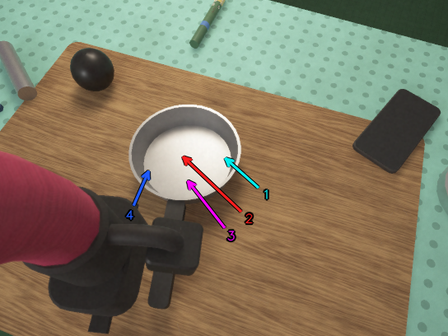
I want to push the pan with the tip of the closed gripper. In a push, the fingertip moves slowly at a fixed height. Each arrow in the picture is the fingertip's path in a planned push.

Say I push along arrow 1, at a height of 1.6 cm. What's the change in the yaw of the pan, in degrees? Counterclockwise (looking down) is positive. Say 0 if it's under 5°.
15
